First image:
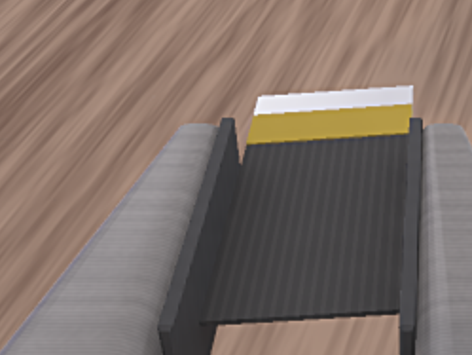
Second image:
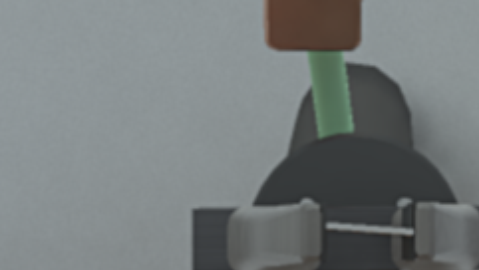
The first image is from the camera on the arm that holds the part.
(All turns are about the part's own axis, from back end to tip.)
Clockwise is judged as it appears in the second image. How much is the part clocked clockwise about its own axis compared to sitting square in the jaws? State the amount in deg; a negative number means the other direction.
5

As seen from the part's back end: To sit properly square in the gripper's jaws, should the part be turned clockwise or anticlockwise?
Clockwise
